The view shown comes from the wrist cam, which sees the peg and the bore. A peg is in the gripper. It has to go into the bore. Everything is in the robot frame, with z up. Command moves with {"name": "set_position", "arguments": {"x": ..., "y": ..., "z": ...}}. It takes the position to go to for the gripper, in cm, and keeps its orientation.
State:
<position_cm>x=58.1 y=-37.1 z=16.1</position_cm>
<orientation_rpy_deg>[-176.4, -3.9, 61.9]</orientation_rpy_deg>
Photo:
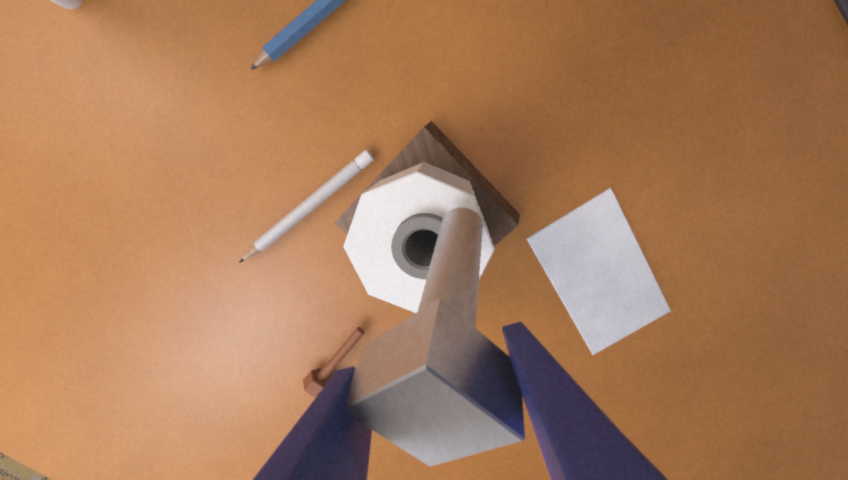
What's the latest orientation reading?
[-176.4, -3.9, 61.9]

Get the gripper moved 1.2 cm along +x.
{"name": "set_position", "arguments": {"x": 59.3, "y": -37.1, "z": 16.1}}
